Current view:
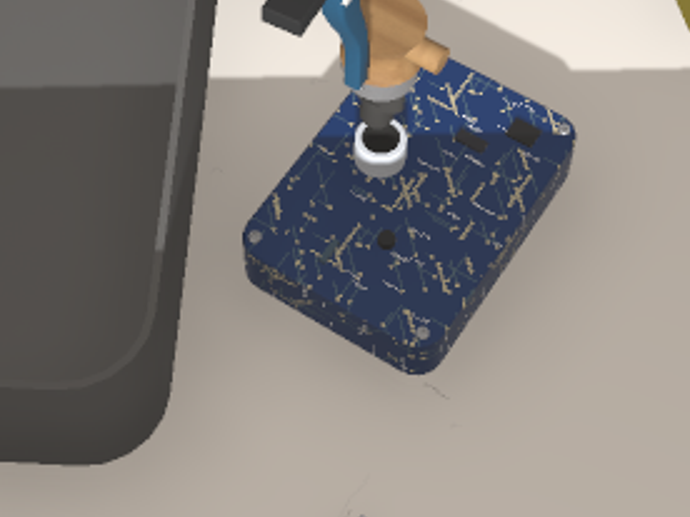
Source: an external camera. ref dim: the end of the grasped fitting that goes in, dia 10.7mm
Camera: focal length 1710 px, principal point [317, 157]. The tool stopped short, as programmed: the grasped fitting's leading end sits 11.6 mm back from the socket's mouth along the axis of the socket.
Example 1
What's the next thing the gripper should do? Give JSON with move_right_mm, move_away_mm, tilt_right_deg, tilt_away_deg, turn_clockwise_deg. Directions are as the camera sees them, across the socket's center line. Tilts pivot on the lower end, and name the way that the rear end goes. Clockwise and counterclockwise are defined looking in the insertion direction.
{"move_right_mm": 1.6, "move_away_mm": -0.7, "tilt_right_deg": -1, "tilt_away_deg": 1, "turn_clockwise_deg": 0}
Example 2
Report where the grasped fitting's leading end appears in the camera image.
[376, 115]
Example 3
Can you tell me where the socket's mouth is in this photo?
[380, 137]
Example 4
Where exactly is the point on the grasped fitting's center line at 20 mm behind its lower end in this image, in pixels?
[379, 79]
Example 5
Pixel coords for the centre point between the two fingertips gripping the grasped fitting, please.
[381, 44]
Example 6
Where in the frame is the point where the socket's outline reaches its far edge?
[381, 121]
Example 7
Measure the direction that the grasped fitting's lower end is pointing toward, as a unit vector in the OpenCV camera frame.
[-0.02, 0.53, 0.85]
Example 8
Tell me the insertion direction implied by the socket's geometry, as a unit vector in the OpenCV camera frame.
[0.01, 0.54, 0.84]
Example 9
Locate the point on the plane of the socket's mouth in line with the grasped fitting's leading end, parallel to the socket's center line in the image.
[376, 135]
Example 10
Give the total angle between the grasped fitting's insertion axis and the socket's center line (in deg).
1
